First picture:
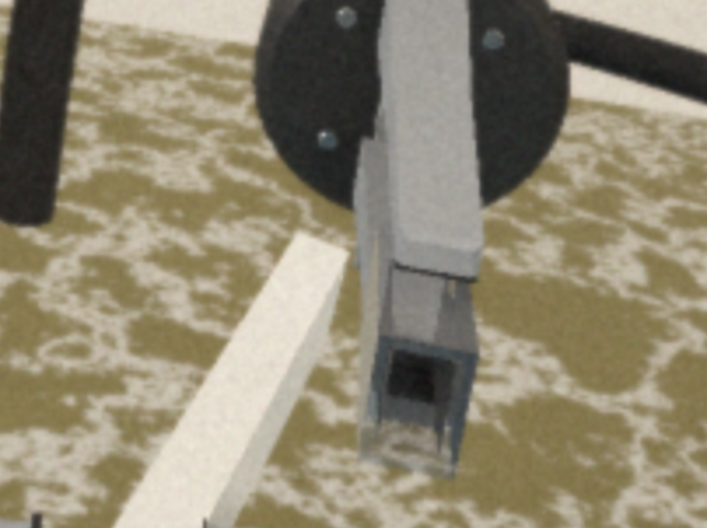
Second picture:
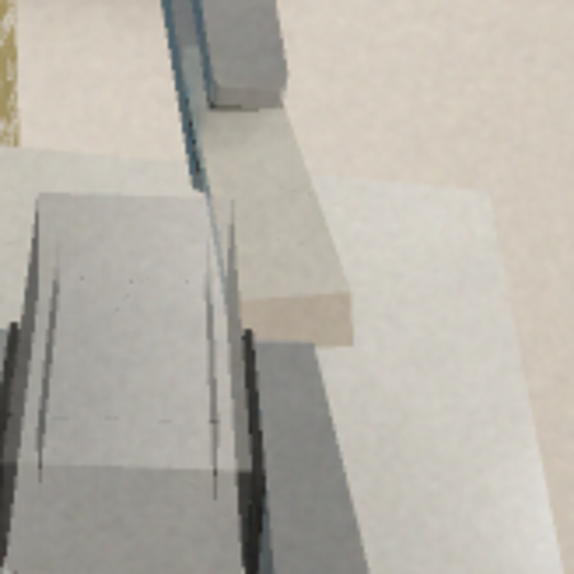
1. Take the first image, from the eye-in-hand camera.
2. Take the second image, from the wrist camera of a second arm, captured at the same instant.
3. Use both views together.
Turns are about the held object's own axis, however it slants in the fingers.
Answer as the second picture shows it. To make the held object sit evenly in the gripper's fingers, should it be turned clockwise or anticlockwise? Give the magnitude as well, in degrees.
9° clockwise
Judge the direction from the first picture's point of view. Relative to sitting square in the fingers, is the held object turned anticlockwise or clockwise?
Clockwise
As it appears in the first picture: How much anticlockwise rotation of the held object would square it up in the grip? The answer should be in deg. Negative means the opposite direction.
9
